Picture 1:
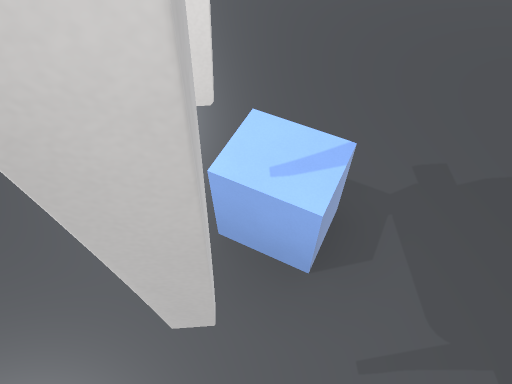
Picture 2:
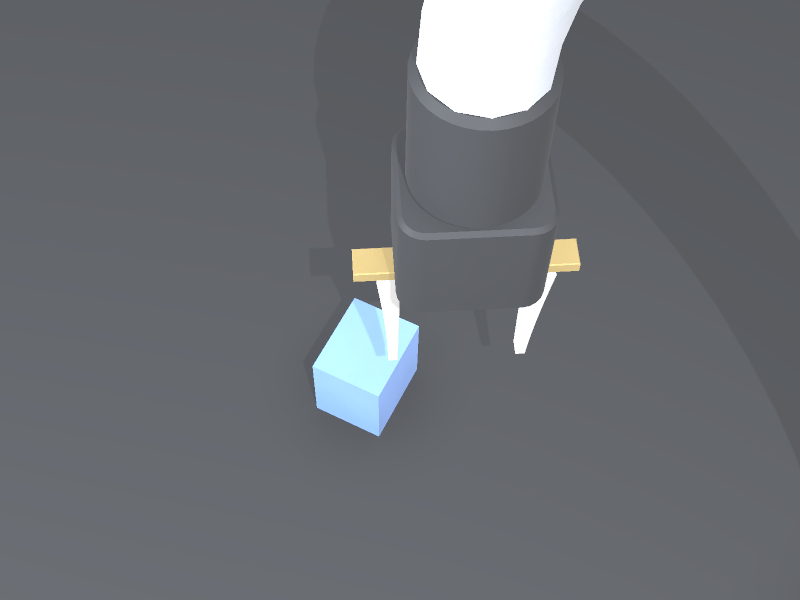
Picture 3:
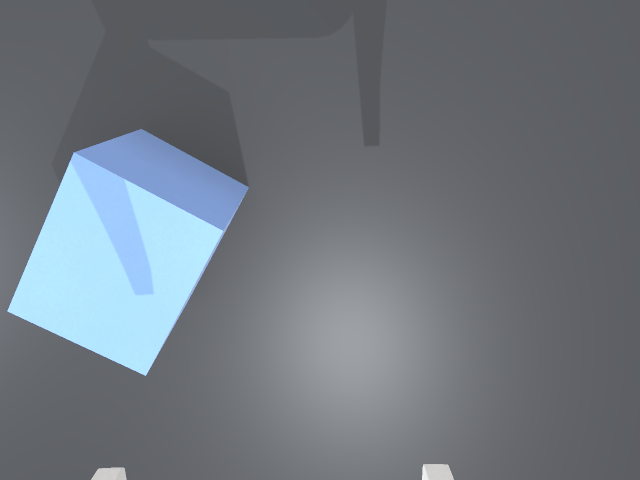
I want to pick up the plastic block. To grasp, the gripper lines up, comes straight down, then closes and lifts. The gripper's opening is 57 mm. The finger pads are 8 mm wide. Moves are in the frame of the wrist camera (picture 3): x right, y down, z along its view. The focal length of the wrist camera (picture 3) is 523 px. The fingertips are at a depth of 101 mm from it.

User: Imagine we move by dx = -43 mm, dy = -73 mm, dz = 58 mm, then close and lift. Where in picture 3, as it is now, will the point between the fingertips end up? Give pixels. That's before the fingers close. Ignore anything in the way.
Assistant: [148, 153]

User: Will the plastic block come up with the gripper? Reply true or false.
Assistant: false
